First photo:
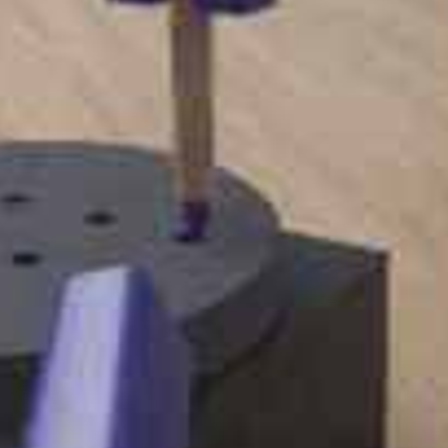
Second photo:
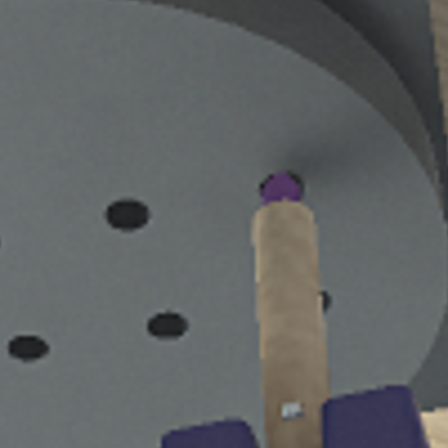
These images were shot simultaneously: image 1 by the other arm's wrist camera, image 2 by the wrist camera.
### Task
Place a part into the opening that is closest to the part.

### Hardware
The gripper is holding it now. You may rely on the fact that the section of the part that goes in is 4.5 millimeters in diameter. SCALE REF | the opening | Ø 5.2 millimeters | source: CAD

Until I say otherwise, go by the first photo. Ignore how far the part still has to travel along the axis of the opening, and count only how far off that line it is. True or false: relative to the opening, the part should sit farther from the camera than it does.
False

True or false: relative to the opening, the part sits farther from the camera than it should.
True

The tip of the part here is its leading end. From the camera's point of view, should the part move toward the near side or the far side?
Toward the near side.

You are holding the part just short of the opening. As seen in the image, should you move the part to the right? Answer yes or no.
No

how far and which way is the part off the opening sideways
1 mm right

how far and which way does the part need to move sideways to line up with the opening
1 mm left
